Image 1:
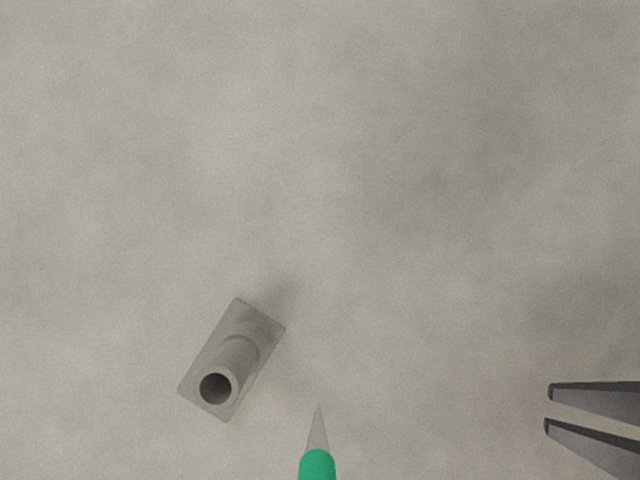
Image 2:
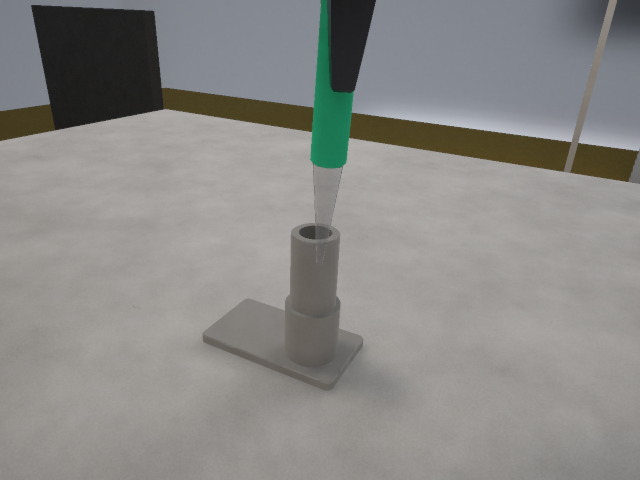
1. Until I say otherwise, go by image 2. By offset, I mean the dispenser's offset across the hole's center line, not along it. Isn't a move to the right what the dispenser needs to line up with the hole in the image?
No

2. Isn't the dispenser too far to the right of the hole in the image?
Yes

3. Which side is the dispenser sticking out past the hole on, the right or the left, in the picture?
right

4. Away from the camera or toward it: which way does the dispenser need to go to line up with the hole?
away

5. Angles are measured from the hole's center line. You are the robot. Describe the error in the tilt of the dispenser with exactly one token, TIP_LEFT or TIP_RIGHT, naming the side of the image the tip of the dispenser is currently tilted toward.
TIP_LEFT

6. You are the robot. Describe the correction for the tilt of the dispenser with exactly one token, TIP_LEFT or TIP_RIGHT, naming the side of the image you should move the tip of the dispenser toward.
TIP_RIGHT

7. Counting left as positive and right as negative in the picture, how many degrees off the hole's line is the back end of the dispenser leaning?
-2.0°
